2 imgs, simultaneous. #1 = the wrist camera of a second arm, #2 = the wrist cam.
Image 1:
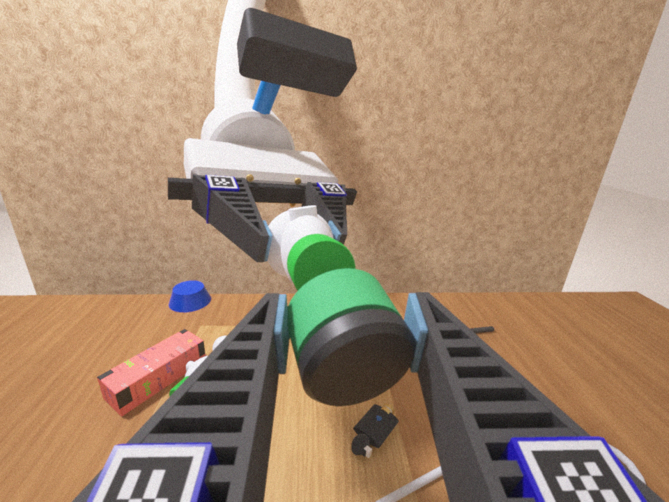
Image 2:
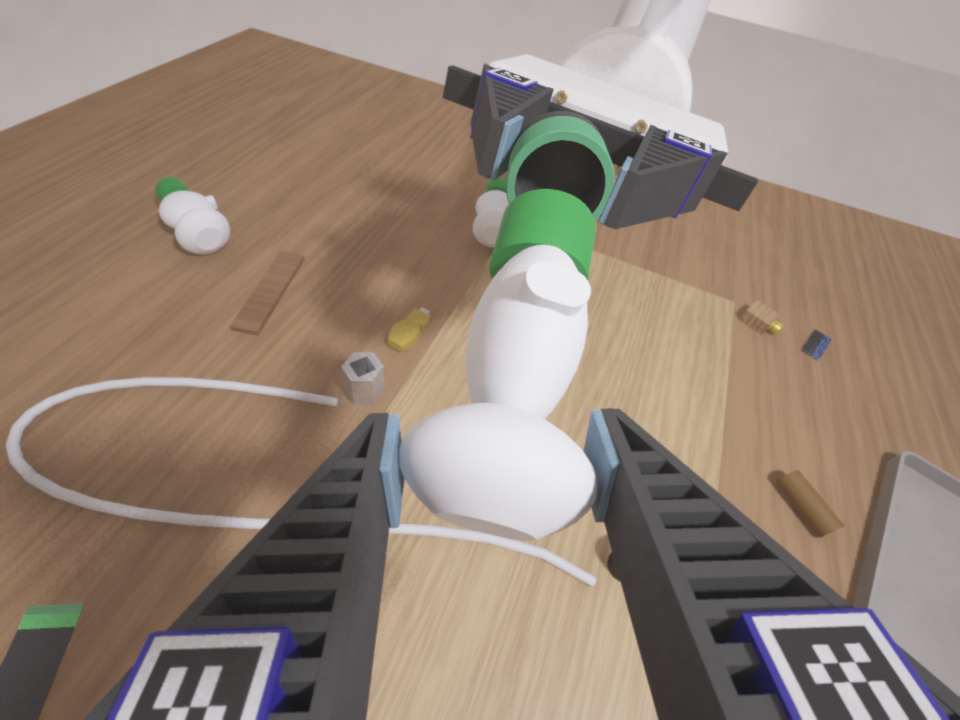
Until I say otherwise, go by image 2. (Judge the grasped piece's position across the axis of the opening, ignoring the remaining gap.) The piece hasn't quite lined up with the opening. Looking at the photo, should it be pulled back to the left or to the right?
It should be pulled back to the right.

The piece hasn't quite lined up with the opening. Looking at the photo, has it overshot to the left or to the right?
It has overshot to the left.

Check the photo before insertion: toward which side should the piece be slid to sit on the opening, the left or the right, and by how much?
The right, 3.7 mm

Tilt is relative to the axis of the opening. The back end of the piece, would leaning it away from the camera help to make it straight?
No

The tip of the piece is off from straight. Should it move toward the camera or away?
away

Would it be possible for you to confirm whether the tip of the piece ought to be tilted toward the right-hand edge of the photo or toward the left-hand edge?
It ought to be tilted toward the left-hand edge.

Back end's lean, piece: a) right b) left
b

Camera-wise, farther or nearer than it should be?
Farther

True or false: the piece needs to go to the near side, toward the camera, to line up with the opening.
True
